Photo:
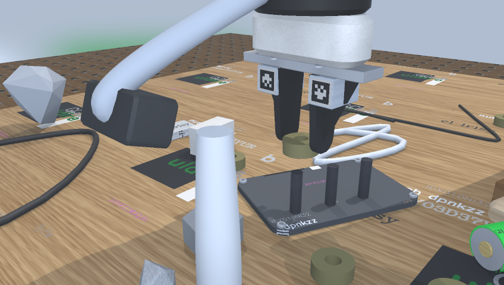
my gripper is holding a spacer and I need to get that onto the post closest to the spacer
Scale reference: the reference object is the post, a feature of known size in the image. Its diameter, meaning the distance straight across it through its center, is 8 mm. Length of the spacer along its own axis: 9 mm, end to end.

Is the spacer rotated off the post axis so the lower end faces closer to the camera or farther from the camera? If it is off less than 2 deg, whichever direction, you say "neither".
neither
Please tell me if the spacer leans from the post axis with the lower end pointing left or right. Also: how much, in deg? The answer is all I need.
right, 2 deg
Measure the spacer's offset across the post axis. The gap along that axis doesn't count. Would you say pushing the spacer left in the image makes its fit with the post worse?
No
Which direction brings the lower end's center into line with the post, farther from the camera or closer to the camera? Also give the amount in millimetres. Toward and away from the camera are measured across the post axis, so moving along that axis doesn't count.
closer, 3 mm
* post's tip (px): (296,172)
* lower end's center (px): (300,152)
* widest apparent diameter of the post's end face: 12 px
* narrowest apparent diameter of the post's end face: 5 px
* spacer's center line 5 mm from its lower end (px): (300,144)
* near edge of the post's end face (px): (296,174)
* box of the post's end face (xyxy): [290, 169, 302, 174]
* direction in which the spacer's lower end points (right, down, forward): [0.03, 0.94, 0.35]
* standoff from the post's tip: 13 mm
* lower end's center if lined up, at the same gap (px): (297,153)
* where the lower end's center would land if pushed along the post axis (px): (300,170)
